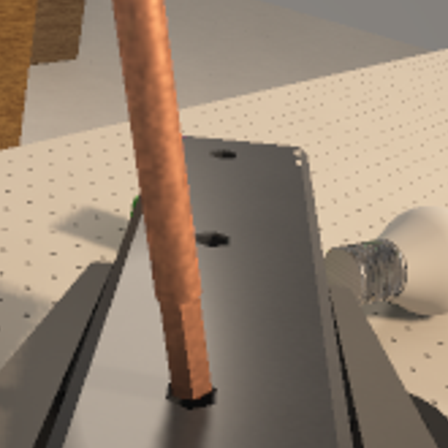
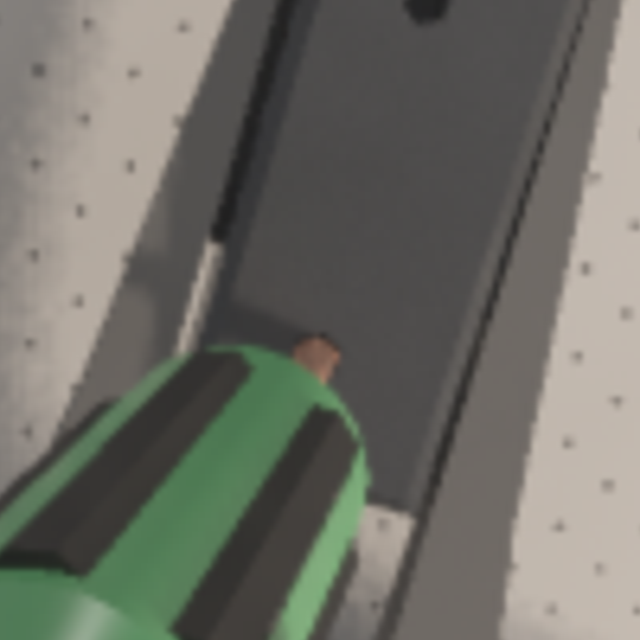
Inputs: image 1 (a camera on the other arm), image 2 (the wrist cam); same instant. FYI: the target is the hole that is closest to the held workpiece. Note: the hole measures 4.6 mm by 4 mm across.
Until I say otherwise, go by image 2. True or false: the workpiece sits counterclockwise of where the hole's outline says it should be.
True.

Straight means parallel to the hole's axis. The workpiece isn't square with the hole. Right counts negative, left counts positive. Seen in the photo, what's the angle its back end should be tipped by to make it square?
-11°

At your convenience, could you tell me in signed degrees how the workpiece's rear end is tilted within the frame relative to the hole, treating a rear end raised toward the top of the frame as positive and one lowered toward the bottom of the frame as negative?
+3°

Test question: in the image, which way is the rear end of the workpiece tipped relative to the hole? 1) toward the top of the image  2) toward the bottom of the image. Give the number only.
1
